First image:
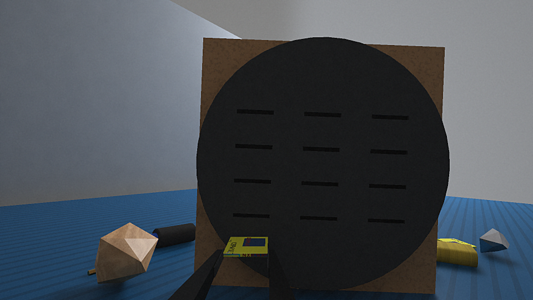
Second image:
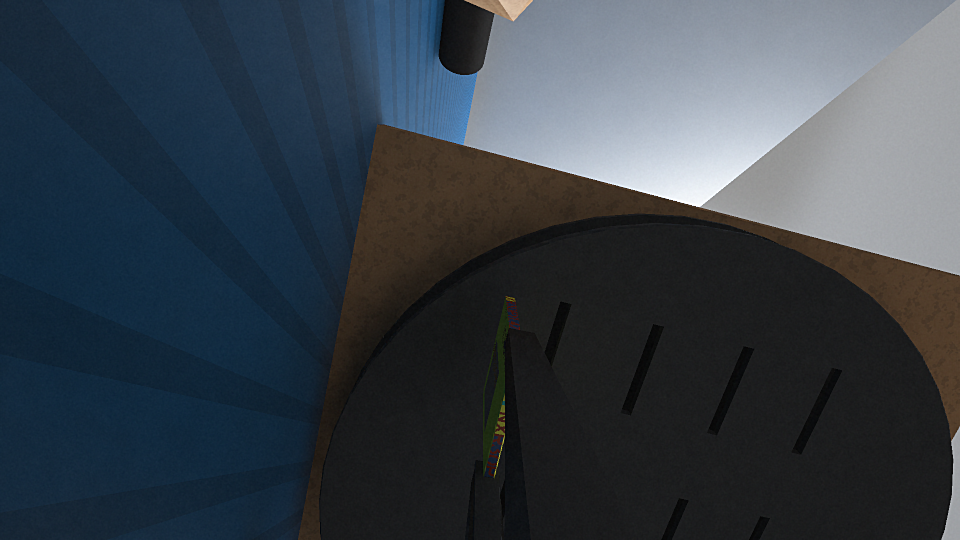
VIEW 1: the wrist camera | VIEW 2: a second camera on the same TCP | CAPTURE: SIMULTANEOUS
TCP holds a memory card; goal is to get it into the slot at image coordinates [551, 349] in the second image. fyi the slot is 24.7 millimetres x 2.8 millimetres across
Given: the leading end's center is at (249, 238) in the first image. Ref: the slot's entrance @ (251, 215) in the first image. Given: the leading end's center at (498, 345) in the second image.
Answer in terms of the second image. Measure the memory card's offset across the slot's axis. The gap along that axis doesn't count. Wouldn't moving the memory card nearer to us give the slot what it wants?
No
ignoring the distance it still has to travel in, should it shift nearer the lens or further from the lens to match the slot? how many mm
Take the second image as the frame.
further from the lens, 6 mm
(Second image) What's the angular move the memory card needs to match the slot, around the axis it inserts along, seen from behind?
2.3 degrees clockwise
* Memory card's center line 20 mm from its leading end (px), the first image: (246, 248)
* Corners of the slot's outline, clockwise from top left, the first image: (232, 213), (269, 214), (269, 218), (232, 217)
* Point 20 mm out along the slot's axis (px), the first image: (249, 222)
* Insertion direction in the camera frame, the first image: [0.00, 0.00, 1.00]
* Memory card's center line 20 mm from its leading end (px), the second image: (501, 386)
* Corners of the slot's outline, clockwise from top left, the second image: (560, 301), (571, 304), (542, 395), (531, 392)
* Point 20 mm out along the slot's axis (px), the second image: (562, 389)
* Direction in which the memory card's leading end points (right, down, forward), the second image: [0.00, -0.29, 0.96]
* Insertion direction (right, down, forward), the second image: [0.00, -0.29, 0.96]
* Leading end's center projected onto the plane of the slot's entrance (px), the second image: (498, 335)
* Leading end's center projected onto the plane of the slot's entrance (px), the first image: (249, 236)
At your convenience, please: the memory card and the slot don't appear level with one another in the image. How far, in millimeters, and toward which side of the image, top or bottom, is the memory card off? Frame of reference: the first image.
Toward the bottom, 13 mm
